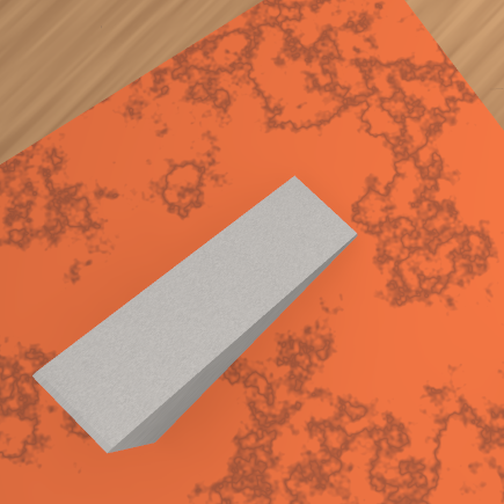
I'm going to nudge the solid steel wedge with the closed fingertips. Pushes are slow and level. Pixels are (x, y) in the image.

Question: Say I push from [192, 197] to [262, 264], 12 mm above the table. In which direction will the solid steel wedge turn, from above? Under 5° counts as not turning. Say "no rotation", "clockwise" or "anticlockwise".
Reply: clockwise
